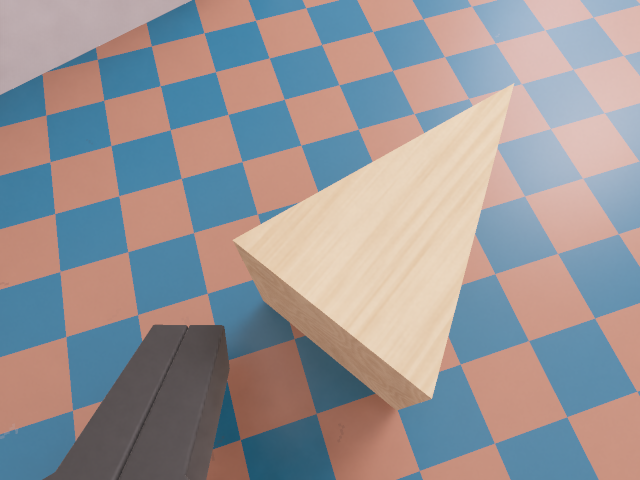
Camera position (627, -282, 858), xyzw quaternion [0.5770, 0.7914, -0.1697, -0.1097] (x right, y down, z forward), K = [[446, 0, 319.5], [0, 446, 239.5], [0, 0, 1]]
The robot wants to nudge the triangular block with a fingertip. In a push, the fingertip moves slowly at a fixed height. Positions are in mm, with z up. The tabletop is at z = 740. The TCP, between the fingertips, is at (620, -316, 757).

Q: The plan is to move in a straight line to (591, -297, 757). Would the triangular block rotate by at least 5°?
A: Yes.
